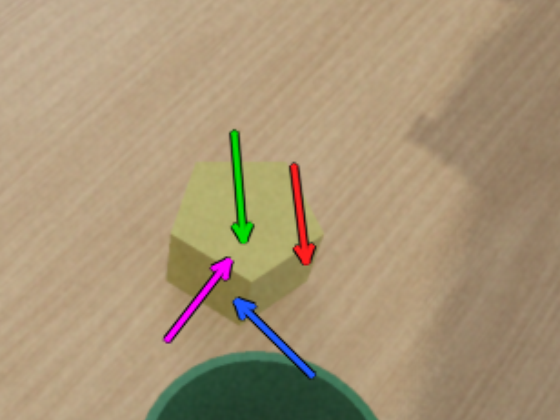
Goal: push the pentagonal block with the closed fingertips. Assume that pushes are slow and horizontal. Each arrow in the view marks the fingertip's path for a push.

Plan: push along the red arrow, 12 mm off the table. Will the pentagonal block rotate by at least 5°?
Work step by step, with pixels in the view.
The push goes from (293, 166) to (306, 261).
In the view, it goes mostly down.
The center of mass is at (240, 238). Projected to the push's height, it's at (238, 248).
The push's line passes right of the center of mass.
Pushing down, right of the center of mass, turns it clockwise.
Answer: Yes.
